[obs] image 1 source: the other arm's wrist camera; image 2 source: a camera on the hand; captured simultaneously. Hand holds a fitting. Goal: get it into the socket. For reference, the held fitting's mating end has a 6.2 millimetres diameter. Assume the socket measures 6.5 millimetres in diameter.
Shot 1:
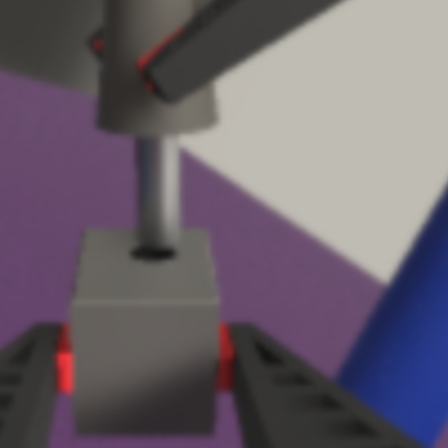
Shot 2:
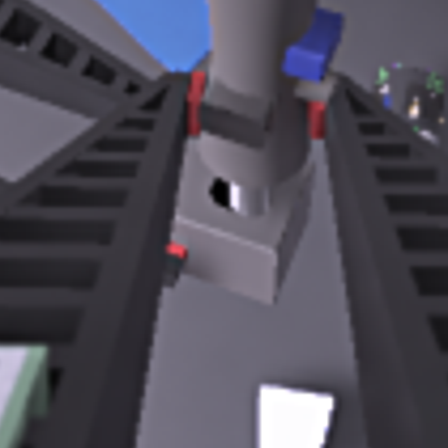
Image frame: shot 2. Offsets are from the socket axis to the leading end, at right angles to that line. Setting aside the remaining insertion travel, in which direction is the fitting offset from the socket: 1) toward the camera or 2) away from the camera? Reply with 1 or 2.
1

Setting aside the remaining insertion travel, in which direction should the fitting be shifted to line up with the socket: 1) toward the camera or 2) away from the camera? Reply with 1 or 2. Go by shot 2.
2
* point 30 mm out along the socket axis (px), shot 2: (229, 79)
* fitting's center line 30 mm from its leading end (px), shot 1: (155, 25)
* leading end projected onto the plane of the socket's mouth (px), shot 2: (251, 202)
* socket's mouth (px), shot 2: (230, 190)
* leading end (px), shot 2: (251, 202)
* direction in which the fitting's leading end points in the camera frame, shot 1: [0.03, 0.91, 0.41]
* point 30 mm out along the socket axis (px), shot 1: (154, 31)

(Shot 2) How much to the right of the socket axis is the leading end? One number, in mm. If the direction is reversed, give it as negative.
3

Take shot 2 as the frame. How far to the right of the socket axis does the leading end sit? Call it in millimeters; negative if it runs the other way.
3
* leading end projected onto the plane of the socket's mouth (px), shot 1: (159, 244)
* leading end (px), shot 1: (159, 242)
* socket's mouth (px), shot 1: (153, 253)
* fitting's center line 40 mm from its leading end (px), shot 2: (259, 40)

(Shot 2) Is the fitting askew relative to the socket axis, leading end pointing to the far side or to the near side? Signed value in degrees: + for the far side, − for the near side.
-1
